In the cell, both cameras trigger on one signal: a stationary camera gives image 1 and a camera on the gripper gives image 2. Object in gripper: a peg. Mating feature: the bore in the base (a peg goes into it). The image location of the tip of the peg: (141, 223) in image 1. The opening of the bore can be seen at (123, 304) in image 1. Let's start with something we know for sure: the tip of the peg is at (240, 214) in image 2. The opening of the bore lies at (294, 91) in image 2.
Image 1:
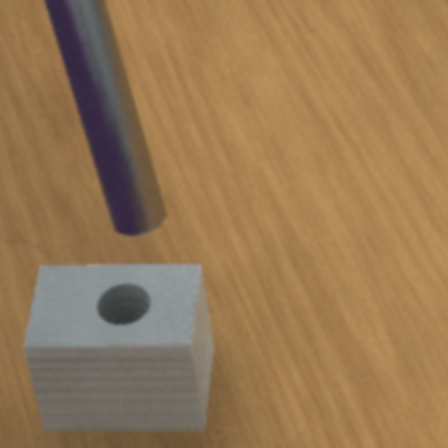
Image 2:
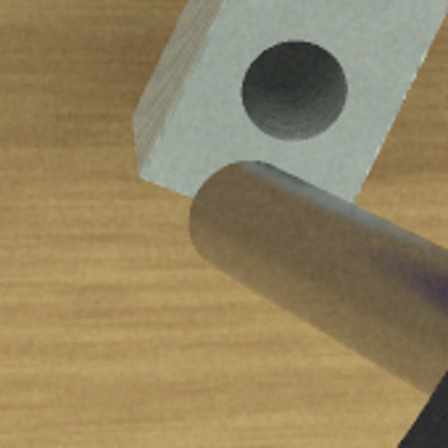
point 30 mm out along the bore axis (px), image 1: (104, 202)
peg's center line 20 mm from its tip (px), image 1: (114, 134)
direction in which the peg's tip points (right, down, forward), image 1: [0.22, 0.90, 0.38]
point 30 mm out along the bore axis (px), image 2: (324, 163)
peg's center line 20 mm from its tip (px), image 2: (330, 263)
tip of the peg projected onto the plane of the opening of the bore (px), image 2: (221, 138)
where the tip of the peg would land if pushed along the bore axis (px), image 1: (158, 322)
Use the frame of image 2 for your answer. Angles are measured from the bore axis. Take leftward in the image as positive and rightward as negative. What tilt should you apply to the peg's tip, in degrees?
-18°
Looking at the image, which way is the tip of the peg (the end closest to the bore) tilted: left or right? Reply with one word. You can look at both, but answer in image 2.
left
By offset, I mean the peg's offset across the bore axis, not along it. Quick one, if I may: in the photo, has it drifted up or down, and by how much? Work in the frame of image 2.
Down, 5 mm
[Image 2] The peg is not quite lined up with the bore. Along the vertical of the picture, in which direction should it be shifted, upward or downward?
Upward
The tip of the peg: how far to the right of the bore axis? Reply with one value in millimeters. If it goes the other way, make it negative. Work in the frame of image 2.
-8
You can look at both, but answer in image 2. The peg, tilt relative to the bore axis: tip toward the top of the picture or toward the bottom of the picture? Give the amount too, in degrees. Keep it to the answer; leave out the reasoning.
1 deg down
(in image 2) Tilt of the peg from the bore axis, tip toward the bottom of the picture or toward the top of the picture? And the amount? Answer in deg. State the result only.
1 deg down
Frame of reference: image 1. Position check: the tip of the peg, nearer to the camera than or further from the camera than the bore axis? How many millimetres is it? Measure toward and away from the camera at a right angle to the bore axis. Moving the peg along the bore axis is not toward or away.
7 mm nearer
